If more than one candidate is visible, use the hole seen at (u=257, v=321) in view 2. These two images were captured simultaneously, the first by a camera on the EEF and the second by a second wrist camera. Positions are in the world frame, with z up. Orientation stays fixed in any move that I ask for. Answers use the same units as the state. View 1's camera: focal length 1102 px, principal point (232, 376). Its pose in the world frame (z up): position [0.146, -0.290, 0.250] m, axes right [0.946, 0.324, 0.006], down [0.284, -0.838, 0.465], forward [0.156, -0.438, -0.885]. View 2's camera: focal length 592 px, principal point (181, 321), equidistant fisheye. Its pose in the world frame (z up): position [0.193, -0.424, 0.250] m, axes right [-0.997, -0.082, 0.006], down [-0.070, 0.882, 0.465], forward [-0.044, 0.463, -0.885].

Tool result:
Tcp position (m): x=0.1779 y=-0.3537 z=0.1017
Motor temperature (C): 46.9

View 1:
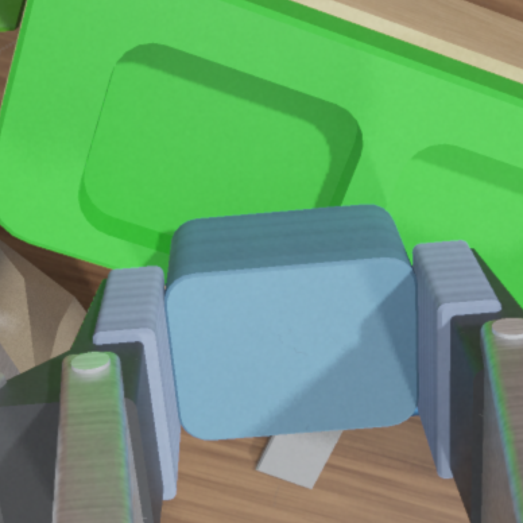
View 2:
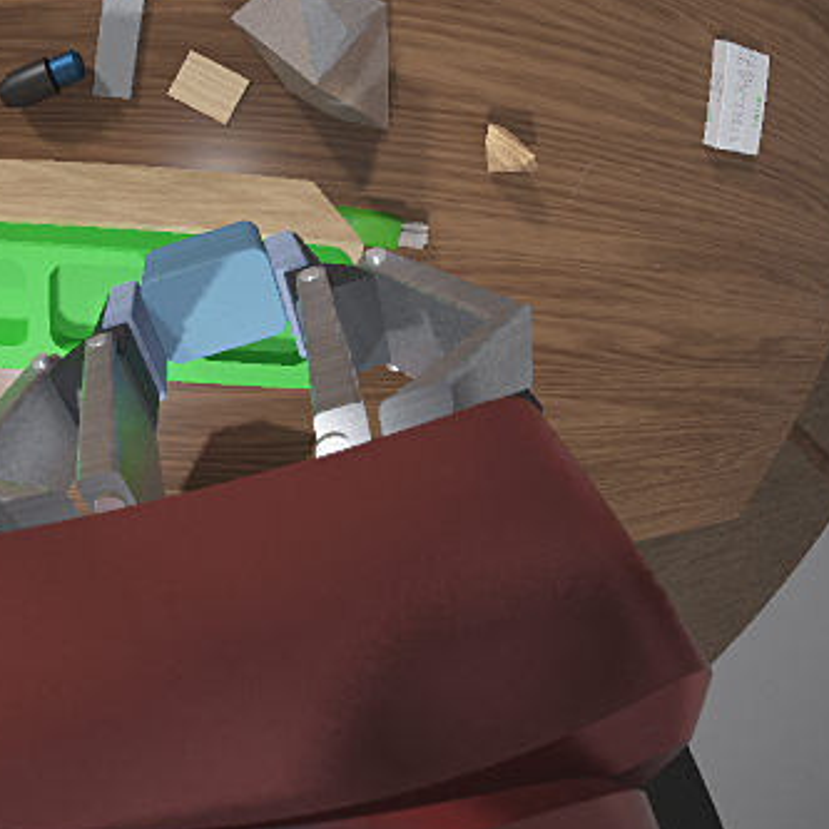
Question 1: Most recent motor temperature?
46.9 C
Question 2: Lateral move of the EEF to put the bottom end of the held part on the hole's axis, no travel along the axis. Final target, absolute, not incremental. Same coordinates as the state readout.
x=0.1612 y=-0.3386 z=0.1017
